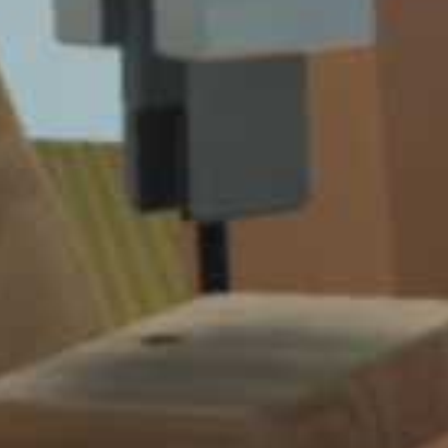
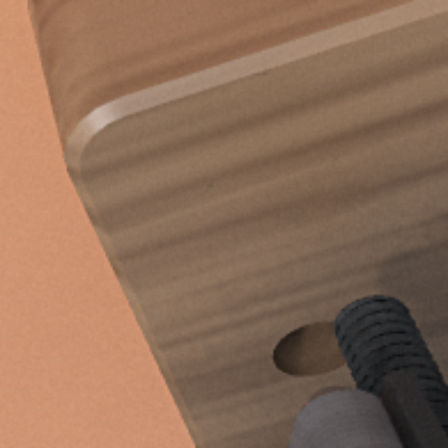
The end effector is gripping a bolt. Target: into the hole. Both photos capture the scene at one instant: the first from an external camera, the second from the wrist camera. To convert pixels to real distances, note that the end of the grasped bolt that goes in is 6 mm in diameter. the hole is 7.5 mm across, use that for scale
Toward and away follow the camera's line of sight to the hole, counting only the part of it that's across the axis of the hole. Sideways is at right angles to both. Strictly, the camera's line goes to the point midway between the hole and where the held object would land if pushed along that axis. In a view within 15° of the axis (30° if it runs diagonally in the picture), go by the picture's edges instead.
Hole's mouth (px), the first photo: (161, 339)
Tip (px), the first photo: (215, 292)
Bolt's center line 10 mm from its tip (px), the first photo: (212, 236)
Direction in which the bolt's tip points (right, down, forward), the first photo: [0.03, 1.00, 0.09]
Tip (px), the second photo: (369, 319)
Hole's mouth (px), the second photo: (316, 349)
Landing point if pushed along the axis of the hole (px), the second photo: (342, 258)
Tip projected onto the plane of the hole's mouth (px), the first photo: (217, 325)
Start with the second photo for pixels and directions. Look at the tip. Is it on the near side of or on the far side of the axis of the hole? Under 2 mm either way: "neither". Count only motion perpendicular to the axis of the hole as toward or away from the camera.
Near side
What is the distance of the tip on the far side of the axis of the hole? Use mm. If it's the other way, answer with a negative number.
-11
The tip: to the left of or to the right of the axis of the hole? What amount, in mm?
Right, 5 mm
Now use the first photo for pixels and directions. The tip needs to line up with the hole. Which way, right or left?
Left
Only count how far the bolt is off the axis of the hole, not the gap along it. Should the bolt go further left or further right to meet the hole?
left
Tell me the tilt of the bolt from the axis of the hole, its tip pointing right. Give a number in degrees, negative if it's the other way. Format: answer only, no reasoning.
-2.3
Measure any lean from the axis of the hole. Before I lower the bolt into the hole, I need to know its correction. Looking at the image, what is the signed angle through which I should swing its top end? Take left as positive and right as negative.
2.3°
